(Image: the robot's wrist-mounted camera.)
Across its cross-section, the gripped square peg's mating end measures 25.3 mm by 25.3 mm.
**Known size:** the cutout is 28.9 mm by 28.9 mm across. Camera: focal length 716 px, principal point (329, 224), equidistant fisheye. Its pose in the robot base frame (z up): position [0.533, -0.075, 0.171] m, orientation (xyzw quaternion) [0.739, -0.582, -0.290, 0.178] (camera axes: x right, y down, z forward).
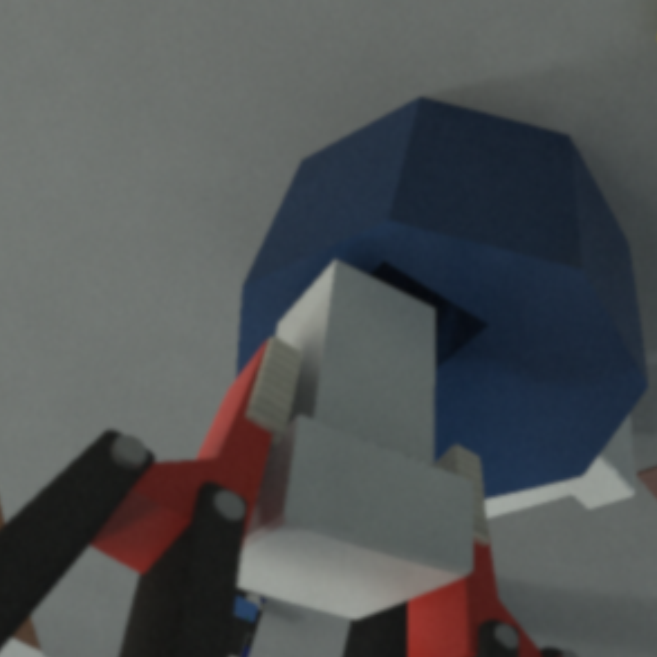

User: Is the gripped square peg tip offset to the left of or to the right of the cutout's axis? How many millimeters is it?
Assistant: Left, 11.0 mm
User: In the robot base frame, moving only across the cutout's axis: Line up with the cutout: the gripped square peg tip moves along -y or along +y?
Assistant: -y
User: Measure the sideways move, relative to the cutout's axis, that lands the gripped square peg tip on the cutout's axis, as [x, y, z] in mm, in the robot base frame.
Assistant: [-4.1, -11.2, 0.0]
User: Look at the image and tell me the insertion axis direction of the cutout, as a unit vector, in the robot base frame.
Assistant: [0.00, 0.00, -1.00]
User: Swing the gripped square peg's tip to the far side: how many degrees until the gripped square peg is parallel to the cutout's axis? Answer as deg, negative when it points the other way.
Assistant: 3
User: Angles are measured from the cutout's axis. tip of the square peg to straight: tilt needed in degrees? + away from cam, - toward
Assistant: +3°
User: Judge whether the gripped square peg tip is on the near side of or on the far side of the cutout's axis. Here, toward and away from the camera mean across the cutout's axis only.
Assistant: Near side
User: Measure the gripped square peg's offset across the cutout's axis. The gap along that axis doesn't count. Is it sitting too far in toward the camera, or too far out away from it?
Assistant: Too far in toward the camera
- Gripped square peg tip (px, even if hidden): (355, 312)
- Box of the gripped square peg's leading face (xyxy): [286, 261, 427, 356]
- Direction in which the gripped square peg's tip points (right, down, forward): [0.10, -0.66, 0.74]
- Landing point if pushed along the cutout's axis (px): (357, 303)
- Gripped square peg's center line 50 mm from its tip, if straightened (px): (299, 503)
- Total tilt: 8 degrees
